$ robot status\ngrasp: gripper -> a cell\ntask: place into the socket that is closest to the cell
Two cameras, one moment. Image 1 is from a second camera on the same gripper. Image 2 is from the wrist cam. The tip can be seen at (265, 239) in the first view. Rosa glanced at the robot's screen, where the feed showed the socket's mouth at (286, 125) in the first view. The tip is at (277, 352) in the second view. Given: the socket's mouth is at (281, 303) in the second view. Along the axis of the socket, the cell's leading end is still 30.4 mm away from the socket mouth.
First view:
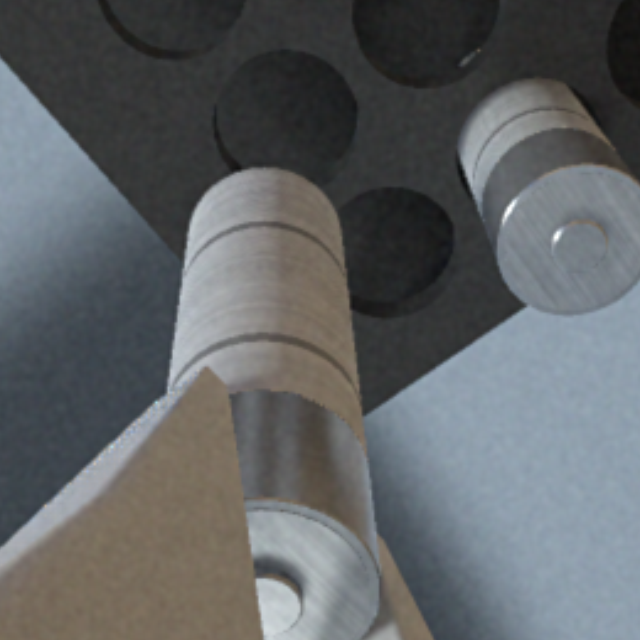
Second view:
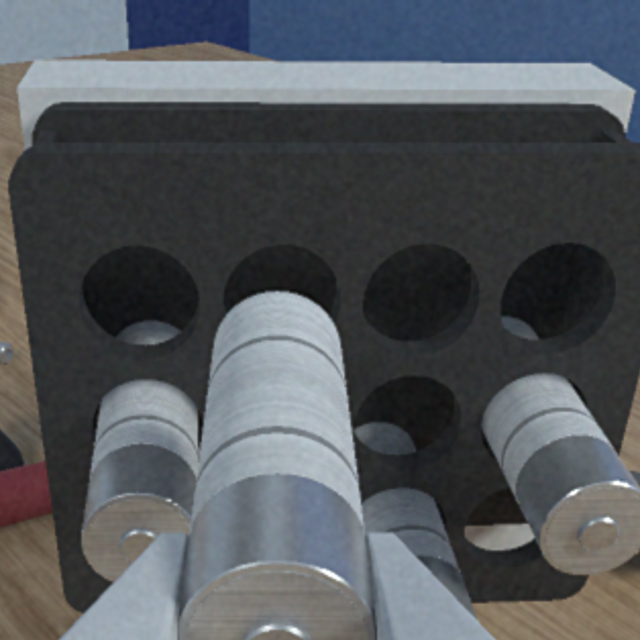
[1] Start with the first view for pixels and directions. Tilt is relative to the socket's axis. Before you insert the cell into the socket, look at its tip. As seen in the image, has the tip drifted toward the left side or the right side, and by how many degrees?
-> The left side, 2 degrees
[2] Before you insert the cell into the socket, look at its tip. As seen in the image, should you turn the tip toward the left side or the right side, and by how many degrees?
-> The right side, 2 degrees
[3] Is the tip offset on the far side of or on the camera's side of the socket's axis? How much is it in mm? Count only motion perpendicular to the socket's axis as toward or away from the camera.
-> Far side, 5.7 mm
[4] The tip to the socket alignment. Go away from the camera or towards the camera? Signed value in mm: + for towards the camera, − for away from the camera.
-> 5.7
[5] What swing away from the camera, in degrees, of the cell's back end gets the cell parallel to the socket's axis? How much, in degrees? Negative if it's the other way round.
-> -4
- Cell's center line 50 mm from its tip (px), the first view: (262, 482)
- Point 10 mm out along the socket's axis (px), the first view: (284, 145)
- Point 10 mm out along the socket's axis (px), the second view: (286, 326)
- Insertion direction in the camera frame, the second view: [-0.07, -0.59, 0.81]
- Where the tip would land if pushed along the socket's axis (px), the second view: (264, 275)
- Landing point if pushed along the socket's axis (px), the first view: (272, 164)
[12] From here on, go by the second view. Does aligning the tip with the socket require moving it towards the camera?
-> No
